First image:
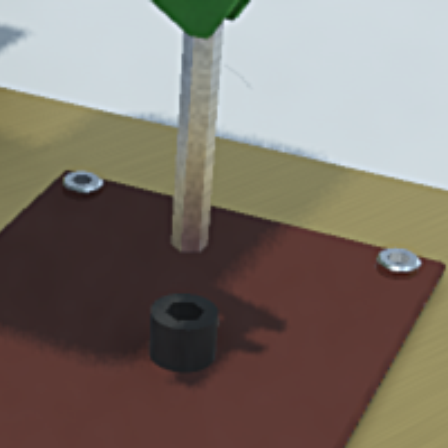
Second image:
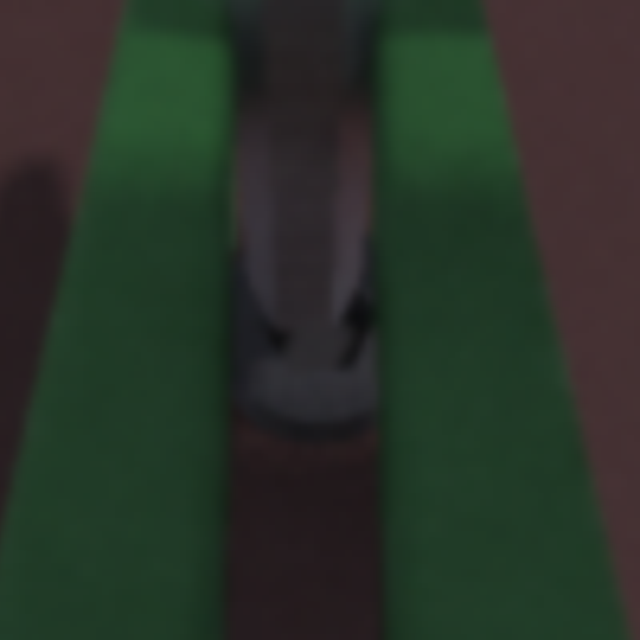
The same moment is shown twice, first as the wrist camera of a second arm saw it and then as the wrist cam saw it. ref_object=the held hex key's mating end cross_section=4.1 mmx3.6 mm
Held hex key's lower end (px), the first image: (189, 246)
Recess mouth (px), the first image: (184, 311)
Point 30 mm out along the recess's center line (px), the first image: (201, 61)
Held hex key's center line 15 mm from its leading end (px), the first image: (197, 121)
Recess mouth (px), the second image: (318, 320)
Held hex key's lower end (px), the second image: (304, 284)
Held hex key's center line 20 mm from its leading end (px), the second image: (304, 152)
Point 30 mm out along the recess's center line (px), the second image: (322, 130)
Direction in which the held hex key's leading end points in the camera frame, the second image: [0.00, 0.32, 0.95]
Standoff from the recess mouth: 8.2 mm
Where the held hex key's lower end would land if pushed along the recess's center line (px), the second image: (304, 327)
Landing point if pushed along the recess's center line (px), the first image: (185, 308)
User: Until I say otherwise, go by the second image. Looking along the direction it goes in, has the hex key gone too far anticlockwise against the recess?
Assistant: No
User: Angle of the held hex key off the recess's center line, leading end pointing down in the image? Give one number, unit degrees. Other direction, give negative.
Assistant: 0
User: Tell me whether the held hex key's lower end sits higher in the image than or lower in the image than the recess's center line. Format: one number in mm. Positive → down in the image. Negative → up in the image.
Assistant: 0.3
